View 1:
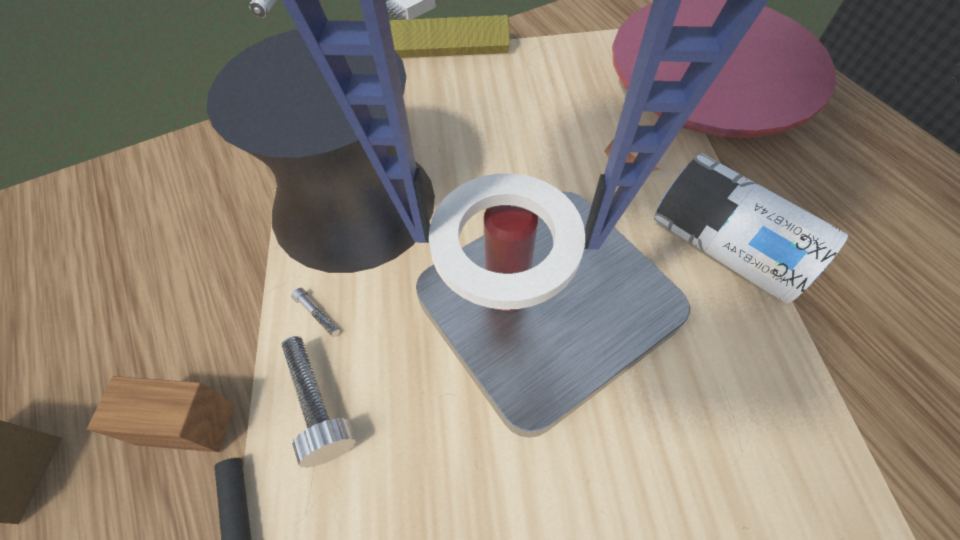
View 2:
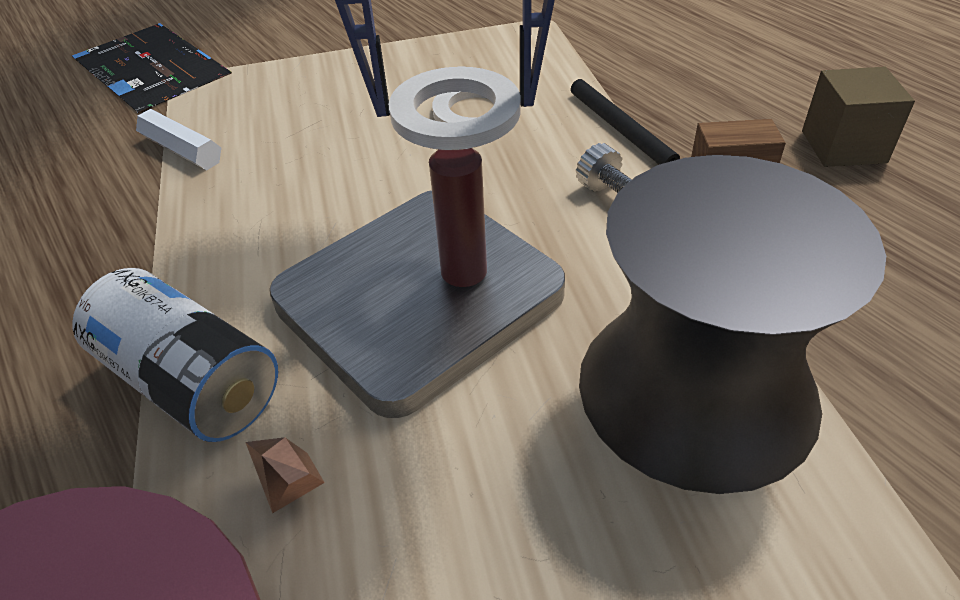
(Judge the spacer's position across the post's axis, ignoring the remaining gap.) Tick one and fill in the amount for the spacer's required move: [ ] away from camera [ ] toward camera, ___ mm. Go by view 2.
Toward camera, 14 mm
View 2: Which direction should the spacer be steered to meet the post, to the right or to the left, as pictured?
It should be steered to the left.
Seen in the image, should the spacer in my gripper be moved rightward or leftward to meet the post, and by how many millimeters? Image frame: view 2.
Leftward, 1 mm
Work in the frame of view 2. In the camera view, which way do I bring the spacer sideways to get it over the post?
To the left
